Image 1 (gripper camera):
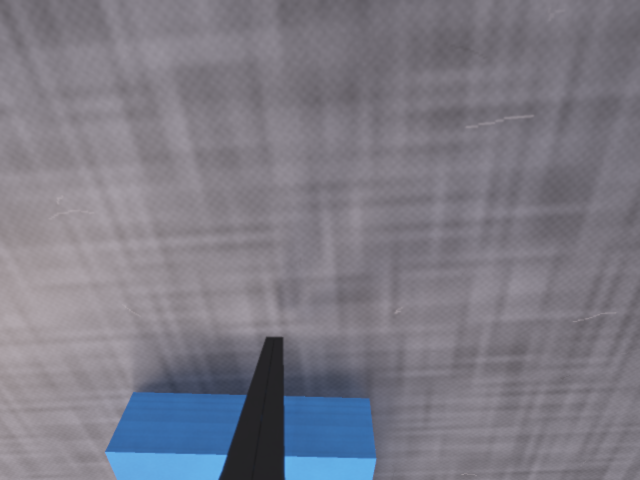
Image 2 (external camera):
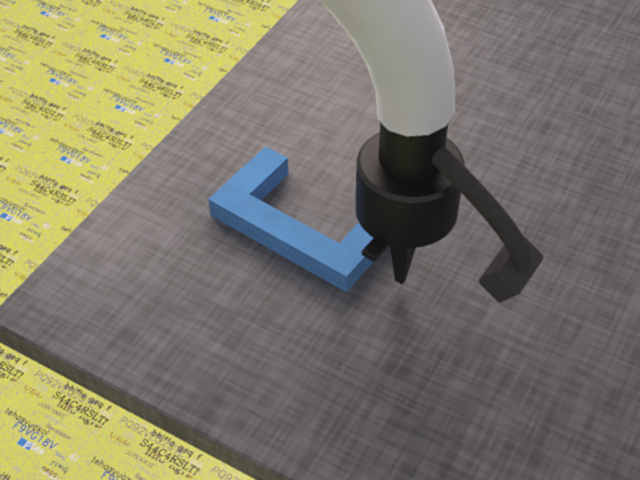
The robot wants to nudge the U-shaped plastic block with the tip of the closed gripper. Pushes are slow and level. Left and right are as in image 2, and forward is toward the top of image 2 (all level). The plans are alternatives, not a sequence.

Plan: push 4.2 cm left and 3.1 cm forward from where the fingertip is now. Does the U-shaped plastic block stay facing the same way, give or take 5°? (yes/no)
yes

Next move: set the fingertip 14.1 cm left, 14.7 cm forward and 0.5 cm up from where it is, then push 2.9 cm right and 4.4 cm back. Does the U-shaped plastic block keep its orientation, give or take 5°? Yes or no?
Yes

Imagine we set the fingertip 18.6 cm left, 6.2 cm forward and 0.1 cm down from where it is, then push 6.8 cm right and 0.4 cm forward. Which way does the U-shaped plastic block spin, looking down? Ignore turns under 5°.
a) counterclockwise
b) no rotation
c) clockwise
c

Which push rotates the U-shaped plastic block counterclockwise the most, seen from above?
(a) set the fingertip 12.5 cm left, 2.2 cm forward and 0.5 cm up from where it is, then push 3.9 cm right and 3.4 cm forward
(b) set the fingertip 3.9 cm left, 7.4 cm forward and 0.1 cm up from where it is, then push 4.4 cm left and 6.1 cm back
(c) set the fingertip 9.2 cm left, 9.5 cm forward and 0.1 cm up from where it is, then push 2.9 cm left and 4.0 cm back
(c)

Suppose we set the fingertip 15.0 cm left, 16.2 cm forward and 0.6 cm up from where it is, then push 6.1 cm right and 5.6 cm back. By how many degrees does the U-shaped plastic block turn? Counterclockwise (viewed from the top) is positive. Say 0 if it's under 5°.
-10

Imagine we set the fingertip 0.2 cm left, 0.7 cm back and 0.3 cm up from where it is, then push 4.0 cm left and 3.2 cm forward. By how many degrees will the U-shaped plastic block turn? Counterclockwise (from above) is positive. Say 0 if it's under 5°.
0

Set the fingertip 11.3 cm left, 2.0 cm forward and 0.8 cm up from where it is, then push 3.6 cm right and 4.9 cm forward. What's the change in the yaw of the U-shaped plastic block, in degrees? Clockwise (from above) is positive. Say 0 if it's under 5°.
0

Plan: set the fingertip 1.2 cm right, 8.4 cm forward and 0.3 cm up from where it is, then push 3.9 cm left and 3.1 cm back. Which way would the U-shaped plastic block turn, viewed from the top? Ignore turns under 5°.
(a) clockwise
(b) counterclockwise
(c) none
a

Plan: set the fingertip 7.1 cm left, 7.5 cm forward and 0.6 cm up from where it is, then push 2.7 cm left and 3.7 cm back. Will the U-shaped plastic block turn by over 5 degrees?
No

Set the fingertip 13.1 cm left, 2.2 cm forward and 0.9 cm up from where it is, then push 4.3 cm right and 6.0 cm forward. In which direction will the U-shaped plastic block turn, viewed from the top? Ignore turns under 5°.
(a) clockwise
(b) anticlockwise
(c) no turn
a

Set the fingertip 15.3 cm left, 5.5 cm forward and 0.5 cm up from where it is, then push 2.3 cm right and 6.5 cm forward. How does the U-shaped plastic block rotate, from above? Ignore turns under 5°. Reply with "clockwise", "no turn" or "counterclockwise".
clockwise

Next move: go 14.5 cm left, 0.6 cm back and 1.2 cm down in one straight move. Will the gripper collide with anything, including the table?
Yes.
